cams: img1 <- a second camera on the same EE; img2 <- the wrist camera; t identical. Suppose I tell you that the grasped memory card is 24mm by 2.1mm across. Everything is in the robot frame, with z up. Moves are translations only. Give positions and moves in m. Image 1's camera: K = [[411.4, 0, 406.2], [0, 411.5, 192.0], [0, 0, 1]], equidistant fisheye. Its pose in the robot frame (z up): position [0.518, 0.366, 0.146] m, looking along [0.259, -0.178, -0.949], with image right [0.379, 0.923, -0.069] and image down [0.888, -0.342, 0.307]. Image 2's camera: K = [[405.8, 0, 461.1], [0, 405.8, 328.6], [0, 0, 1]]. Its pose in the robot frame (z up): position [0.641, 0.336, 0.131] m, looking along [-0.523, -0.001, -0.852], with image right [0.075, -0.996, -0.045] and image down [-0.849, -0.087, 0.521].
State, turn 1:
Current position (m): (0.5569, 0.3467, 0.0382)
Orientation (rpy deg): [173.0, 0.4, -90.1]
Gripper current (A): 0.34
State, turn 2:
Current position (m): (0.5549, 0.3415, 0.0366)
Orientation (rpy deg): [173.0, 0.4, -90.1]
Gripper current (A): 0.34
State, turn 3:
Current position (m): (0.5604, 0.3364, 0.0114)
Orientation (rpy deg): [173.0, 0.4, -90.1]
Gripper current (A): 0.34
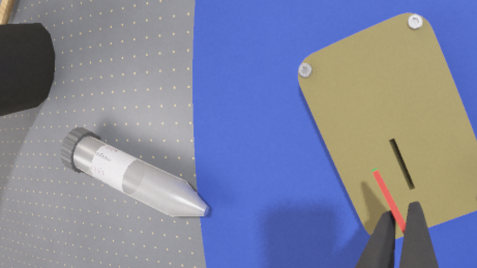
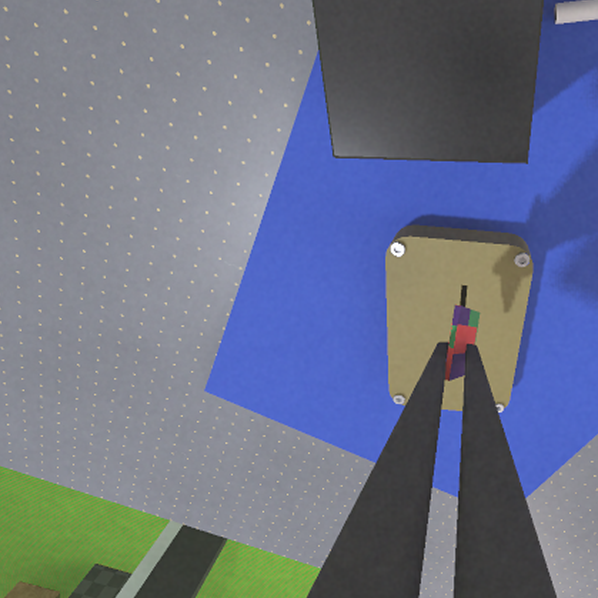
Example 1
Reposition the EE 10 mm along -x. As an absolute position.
(0.5504, 0.3364, 0.0114)
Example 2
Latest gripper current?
0.34 A
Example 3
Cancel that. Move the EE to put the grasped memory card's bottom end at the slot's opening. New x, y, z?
(0.5594, 0.3416, -0.0160)
